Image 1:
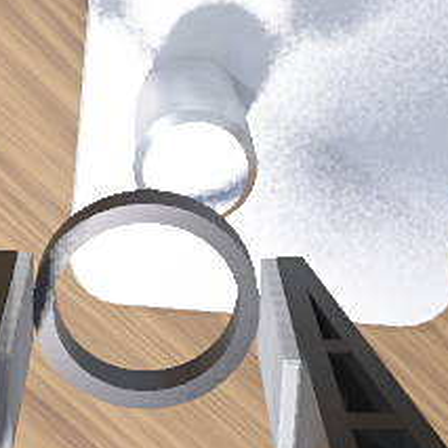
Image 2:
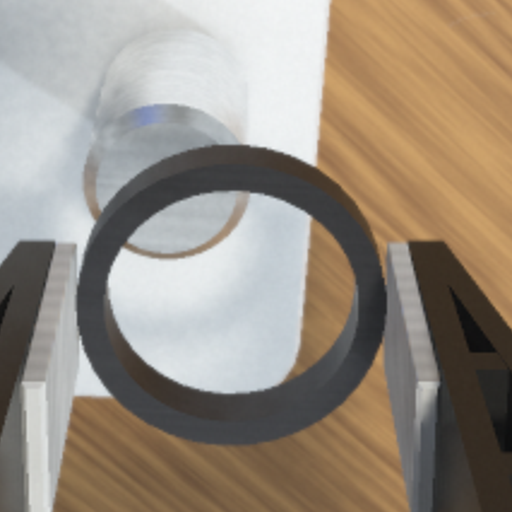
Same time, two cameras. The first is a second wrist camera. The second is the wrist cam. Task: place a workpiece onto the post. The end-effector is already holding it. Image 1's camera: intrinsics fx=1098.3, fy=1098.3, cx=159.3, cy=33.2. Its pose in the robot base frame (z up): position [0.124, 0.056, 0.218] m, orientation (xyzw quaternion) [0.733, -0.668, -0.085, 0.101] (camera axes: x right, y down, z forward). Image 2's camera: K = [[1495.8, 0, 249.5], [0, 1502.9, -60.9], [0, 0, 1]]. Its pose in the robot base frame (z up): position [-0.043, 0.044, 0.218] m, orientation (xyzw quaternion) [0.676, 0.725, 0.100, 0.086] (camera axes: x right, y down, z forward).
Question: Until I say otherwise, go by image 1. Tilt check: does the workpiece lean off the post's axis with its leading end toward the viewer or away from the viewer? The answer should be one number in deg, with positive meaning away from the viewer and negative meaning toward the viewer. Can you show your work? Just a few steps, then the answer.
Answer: Leading end at (146, 290)
10 mm back along its center line: (146, 323)
If it were straight, that would be at (146, 323)
The difference has a component of 0.0 px away from the viewer
At about 6.06 px/mm, that's 0.0 / 6.06 = 0.0 mm
Its tail end leans asin(0.0 / 10) = 0° that way
Final answer: 0
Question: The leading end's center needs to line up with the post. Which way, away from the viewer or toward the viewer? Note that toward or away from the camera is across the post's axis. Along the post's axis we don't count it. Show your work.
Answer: Image 1: leading end at (146, 290), post at (195, 172)
Image 2: leading end at (231, 283), post at (166, 188)
Let g be the gap along the axis, d the offset away from image 1's camera, and s the offset to the right in image 1
s ≈ -9.5 mm
In image 1 it looks 17.5 mm out along the axis: 0.38 g + 0.92 d + 0.05 s = 17.5
In image 2 it looks 10.0 mm out along the axis: 0.42 g - 0.89 d + 0.17 s = 10.0
Solving: g = 36.8 mm, d = 4.3 mm
Final answer: Toward
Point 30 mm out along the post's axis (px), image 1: (203, 243)
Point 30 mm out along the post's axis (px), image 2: (155, 294)
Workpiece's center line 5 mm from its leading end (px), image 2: (231, 305)
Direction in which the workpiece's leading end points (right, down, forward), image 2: [-0.01, -0.26, 0.96]
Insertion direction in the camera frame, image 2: [-0.01, -0.26, 0.96]
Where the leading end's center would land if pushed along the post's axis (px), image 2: (232, 155)
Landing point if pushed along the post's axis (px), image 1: (146, 195)
